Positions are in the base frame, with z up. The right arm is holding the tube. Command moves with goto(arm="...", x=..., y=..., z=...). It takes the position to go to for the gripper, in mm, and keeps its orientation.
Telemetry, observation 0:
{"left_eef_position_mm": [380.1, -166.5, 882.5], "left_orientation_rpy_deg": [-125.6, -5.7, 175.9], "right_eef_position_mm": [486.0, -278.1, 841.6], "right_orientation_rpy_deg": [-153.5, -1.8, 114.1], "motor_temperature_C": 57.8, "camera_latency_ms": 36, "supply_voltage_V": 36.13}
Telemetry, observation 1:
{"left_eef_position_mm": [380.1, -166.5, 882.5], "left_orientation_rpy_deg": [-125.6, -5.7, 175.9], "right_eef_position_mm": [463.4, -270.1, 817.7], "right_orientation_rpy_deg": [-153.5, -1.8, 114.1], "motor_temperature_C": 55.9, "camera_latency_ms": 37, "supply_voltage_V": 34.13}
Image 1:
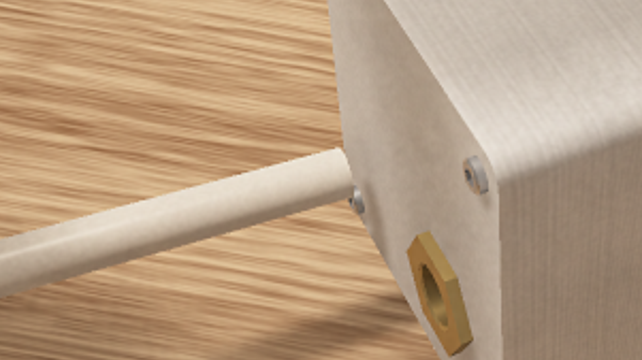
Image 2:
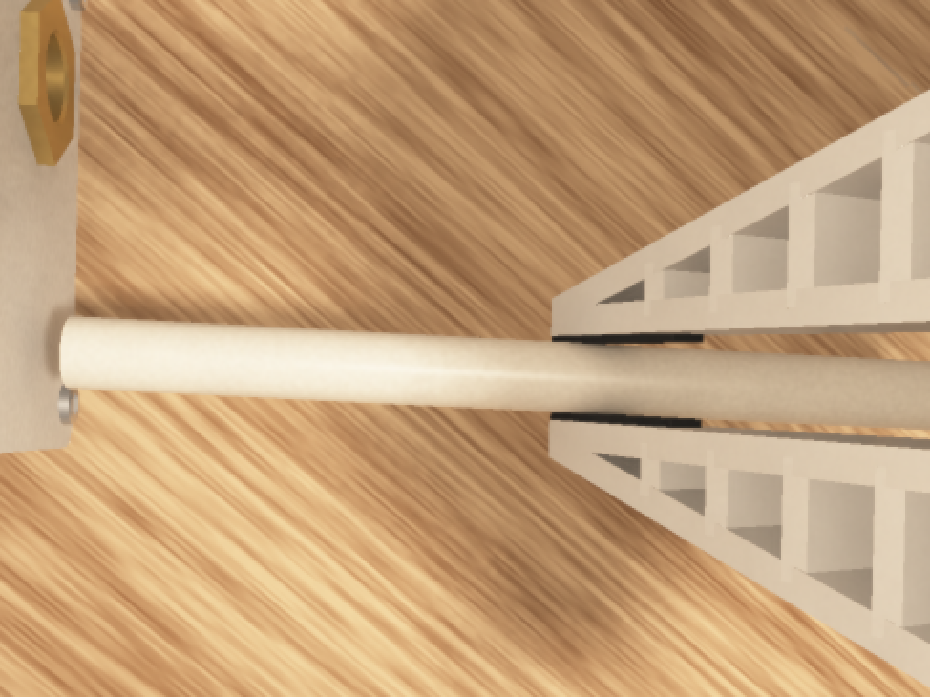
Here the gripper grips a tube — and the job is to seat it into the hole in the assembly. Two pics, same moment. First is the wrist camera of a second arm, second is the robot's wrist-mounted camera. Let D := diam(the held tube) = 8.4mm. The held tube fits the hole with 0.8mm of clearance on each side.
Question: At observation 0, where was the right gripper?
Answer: [486.0, -278.1, 841.6]

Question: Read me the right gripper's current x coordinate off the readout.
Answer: 463.4 mm
